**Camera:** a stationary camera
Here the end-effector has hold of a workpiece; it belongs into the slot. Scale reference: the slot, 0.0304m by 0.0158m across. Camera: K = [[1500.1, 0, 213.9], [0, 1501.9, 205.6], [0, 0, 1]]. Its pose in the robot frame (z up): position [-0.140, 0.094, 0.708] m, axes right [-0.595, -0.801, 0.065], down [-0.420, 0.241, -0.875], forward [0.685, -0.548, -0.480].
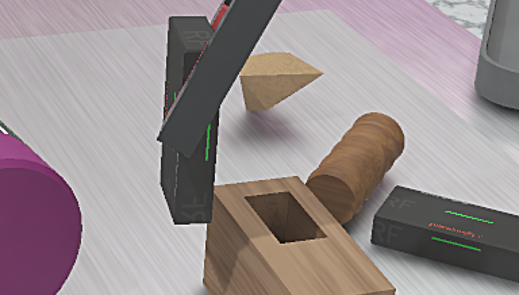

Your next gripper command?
Roll the workpiece 9° anticlockwise, as seen from its back end. Move the workpiece 31 mm to the right and 7 mm away from the viewer. Then slide it straight in.

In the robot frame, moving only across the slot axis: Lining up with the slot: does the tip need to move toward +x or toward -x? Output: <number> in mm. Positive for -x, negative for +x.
15

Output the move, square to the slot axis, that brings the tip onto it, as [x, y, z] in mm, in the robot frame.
[-14.6, -28.1, 0.0]

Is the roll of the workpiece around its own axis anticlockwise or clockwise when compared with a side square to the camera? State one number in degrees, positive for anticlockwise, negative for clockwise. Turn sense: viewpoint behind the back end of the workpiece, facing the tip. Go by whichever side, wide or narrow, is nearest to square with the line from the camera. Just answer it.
12

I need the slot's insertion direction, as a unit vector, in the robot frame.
[0.00, 0.00, -1.00]

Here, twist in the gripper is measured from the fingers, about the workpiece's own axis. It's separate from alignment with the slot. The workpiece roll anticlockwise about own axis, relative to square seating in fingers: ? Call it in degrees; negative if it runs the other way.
20
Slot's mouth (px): [284, 216]
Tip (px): [185, 204]
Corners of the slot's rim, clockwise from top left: [243, 196], [289, 191], [328, 237], [280, 243]
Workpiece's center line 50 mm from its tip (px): [194, 52]
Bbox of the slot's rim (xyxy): [243, 191, 328, 243]
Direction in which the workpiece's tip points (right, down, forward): [-0.06, 0.87, 0.48]
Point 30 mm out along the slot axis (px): [293, 129]
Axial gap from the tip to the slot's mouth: 5 mm
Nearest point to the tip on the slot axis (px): [286, 202]
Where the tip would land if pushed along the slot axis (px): [184, 218]
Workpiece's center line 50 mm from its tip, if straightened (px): [194, 52]
